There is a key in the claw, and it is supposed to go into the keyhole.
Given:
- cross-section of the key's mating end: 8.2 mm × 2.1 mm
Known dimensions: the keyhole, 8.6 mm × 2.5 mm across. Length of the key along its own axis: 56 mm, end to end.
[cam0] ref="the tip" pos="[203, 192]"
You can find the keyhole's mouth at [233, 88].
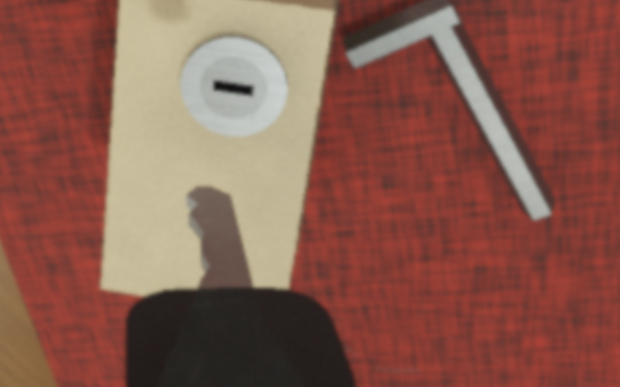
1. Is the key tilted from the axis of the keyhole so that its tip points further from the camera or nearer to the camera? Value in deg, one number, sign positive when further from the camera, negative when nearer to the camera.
6.5
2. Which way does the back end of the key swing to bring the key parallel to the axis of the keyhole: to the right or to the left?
left
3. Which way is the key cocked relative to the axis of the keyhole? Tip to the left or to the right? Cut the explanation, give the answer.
left
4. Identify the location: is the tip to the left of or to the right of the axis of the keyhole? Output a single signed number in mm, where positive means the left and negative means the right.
0.0
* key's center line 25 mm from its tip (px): [219, 275]
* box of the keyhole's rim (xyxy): [212, 79, 254, 96]
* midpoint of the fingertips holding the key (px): [219, 342]
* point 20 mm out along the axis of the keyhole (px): [221, 129]
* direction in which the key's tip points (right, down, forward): [-0.10, -0.31, 0.95]
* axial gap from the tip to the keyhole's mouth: 43.5 mm
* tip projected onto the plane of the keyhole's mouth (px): [233, 87]
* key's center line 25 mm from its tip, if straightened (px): [176, 284]
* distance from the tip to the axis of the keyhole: 0.1 mm
